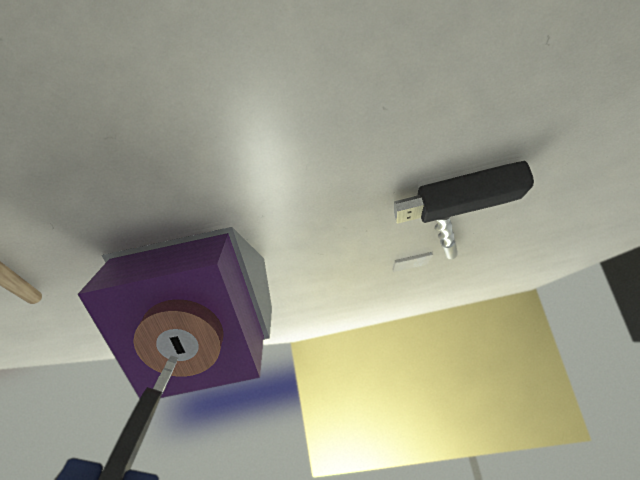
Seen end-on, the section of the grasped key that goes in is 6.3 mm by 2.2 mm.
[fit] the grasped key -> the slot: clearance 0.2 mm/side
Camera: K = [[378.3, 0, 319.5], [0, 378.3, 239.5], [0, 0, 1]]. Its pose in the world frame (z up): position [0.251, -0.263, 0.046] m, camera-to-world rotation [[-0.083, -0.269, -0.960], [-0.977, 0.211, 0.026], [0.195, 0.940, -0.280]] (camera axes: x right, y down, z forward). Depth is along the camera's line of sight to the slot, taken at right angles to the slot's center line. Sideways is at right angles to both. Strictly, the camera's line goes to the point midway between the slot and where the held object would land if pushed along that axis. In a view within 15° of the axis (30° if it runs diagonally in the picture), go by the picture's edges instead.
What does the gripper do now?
Tilt the grasped key's tail end 4° right and 5° away from the camera, pivoting on its tip. Twist it 37° counterclockwise, as seen from its tail end. Shift the grasped key 2 mm away from the camera. Then guide it straight in.
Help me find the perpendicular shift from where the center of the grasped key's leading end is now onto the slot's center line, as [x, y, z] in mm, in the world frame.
[-1.0, 1.6, 1.1]
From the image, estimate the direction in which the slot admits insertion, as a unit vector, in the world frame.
[-0.74, 0.00, -0.67]
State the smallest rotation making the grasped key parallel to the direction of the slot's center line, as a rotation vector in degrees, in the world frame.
[0, -6, 0]
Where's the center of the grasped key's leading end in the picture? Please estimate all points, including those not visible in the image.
[173, 359]
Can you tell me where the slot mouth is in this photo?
[177, 345]
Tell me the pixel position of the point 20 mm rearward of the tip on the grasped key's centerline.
[146, 413]
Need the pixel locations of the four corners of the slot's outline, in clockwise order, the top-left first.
[169, 337], [177, 335], [185, 352], [177, 354]
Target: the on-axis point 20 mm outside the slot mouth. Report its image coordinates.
[156, 399]
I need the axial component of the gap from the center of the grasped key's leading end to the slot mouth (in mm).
8
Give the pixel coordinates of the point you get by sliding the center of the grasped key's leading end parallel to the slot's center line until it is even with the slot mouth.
[180, 340]
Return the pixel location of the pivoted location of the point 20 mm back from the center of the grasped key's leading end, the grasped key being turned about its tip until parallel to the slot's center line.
[149, 420]
